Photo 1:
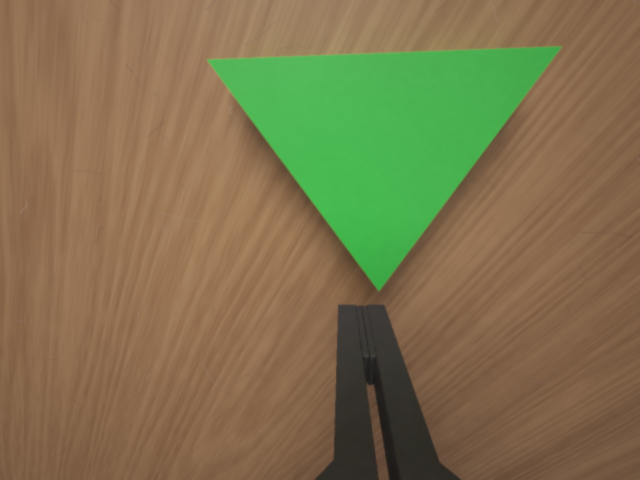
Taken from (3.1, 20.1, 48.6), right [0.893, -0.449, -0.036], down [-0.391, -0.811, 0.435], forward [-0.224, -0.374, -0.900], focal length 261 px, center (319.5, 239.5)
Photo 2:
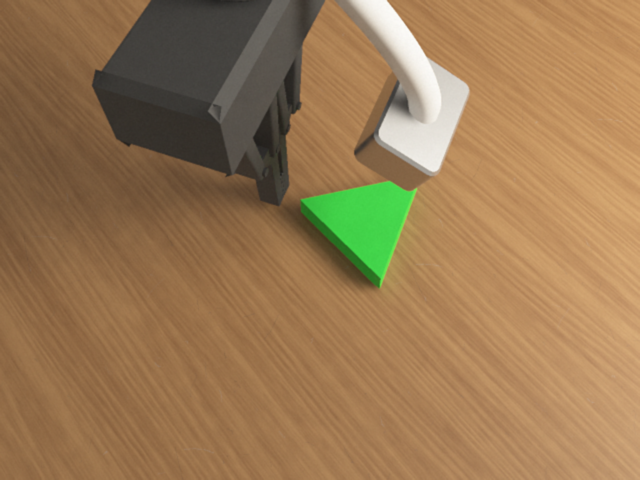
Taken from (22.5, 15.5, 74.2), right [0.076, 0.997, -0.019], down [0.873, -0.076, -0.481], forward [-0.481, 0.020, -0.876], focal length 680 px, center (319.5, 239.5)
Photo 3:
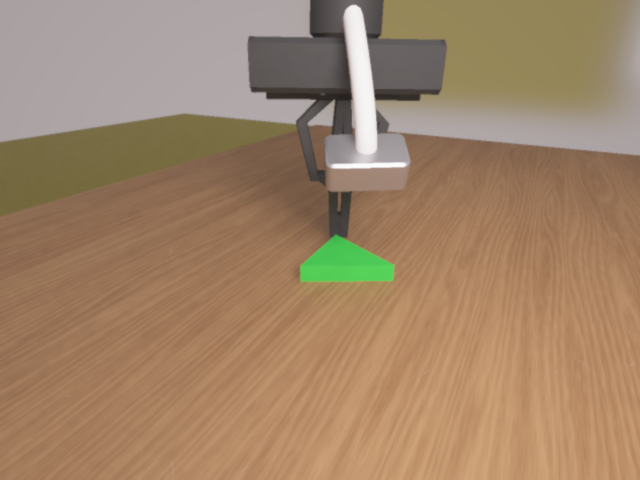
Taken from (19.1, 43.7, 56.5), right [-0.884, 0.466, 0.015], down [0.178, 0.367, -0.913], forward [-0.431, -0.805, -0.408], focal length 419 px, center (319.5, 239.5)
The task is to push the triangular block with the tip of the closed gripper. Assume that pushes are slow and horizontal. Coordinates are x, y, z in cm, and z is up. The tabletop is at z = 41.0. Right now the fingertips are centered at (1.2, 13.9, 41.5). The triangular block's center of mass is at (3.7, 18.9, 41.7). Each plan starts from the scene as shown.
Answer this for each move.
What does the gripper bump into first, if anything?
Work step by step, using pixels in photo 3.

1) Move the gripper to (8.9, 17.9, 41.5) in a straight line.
Path of the gripper's tip: (338, 234) to (276, 271)
Height above the table: 0.5 cm to 0.5 cm
After 1.5 cm, a finger hits the triangular block at (335, 242).
Answer: The triangular block

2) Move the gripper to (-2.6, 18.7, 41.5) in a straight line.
Path of the gripper's tip: (338, 234) to (405, 246)
Height above the table: 0.5 cm to 0.5 cm
Nothing is in the way.
Answer: Nothing

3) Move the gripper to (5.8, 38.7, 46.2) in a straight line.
Path of the gripper's tip: (338, 234) to (598, 396)
Height above the table: 0.5 cm to 5.2 cm
After 1.3 cm, a finger hits the triangular block at (335, 234).
Answer: The triangular block

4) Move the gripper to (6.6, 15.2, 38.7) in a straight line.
Path of the gripper's tip: (338, 234) to (289, 282)
Height above the table: 0.5 cm to -2.3 cm
After 1.2 cm, a finger hits the table at (329, 246).
Answer: The table
